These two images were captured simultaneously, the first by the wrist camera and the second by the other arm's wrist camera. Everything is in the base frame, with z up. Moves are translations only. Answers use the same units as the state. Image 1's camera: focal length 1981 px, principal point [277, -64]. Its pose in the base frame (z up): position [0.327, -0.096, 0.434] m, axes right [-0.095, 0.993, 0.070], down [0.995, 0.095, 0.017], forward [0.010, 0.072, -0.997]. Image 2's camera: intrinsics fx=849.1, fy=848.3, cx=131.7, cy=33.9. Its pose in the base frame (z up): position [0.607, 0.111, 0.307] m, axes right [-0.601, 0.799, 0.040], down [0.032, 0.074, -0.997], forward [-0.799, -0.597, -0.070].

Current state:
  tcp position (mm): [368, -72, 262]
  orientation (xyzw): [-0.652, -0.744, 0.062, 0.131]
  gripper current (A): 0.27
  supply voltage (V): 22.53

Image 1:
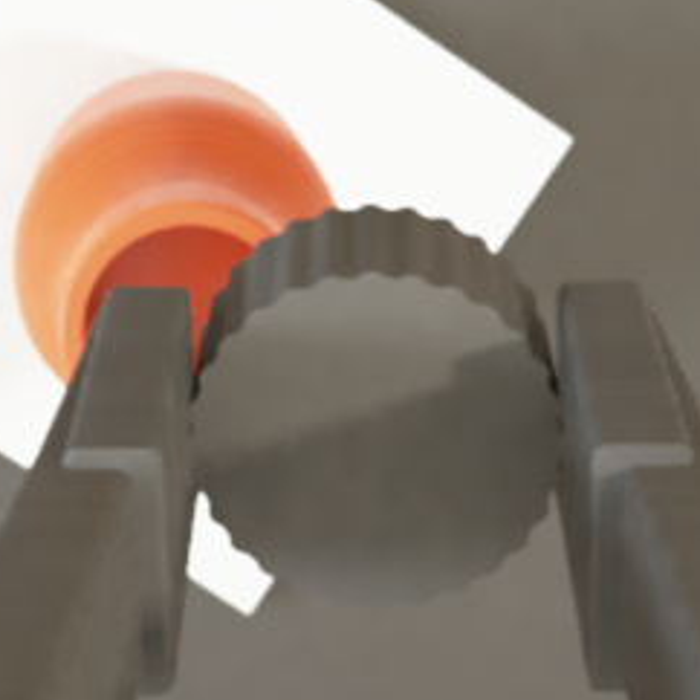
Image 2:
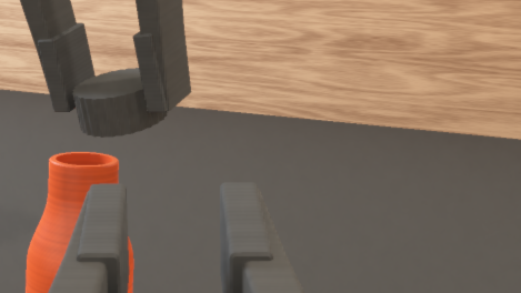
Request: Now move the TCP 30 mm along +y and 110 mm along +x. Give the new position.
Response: [478, -42, 262]
